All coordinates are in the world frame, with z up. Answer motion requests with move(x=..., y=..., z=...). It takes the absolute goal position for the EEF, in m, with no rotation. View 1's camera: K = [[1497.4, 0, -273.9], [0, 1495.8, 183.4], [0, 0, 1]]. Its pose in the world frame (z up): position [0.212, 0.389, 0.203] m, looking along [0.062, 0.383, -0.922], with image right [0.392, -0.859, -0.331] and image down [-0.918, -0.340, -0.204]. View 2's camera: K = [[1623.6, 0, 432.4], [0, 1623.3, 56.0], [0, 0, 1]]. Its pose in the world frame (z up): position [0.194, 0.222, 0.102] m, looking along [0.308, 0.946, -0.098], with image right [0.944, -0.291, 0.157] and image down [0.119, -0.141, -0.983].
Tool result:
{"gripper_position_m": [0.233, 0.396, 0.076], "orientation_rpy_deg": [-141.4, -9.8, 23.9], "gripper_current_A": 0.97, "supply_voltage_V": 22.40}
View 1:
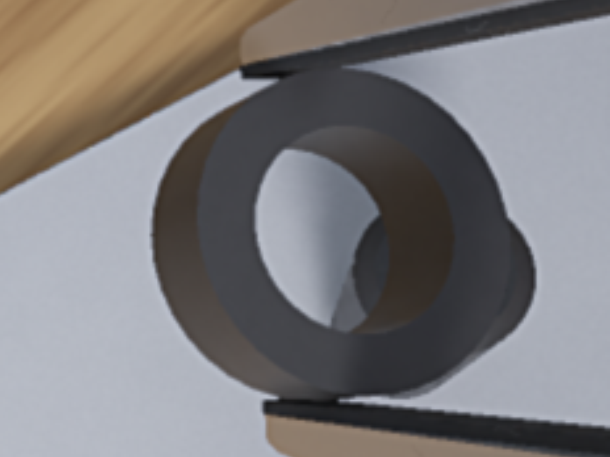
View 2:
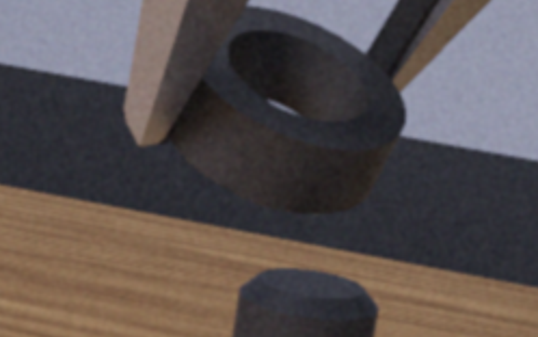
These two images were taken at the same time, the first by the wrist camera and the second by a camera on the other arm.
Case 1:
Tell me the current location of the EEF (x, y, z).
[0.233, 0.396, 0.076]
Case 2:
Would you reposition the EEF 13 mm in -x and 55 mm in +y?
move(x=0.220, y=0.451, z=0.076)
